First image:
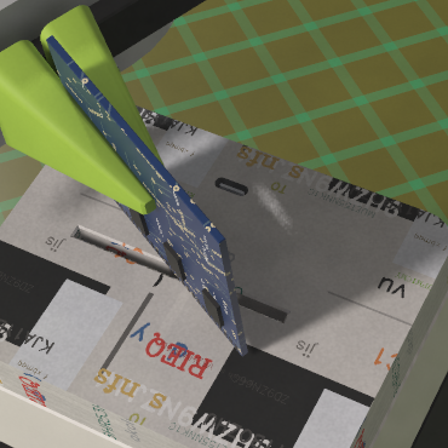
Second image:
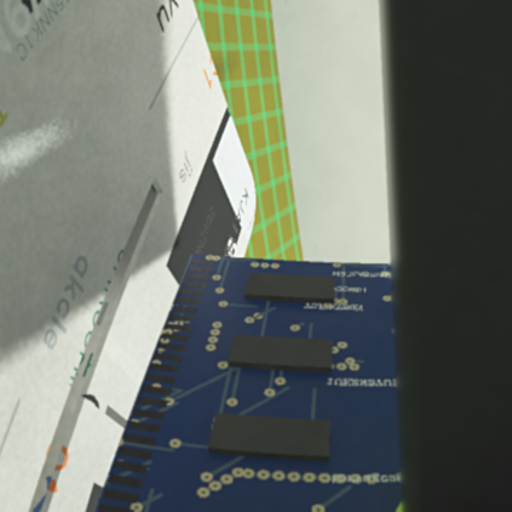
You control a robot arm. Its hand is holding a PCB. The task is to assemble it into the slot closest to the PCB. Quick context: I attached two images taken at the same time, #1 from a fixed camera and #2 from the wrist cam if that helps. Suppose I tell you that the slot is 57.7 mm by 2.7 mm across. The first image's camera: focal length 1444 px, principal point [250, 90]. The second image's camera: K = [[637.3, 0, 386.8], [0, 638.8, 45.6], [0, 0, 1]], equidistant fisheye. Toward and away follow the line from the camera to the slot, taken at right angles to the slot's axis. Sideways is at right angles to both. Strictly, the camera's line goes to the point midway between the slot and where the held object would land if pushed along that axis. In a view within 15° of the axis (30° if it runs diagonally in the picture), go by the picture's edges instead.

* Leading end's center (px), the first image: [170, 263]
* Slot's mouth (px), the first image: [177, 272]
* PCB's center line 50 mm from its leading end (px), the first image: [143, 174]
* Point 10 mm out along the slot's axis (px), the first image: [171, 249]
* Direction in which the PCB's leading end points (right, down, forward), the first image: [0.06, 0.47, 0.88]
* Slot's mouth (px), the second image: [87, 367]
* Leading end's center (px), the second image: [143, 382]
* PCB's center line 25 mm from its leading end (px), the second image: [352, 399]
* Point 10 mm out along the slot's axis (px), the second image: [158, 384]
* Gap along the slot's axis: 7.0 mm
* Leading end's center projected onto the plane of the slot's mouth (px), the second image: [94, 371]
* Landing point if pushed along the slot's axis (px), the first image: [174, 279]

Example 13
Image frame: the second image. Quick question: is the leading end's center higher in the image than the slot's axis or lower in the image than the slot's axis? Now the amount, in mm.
Lower, 0.2 mm

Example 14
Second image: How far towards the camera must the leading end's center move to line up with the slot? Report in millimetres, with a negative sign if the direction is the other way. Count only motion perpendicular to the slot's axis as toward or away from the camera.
2.0

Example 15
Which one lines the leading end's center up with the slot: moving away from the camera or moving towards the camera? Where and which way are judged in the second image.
Towards

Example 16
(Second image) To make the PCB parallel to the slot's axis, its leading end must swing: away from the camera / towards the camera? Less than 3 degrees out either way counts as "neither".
Away

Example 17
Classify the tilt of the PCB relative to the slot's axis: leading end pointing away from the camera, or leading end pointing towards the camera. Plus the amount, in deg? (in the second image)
Towards, 11 degrees

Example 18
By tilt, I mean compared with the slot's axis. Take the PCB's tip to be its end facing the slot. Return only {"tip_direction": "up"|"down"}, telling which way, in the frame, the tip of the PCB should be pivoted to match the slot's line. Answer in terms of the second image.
{"tip_direction": "up"}

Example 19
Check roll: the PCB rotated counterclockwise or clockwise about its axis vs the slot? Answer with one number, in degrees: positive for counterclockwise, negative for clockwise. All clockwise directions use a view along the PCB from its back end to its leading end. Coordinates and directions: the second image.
-25
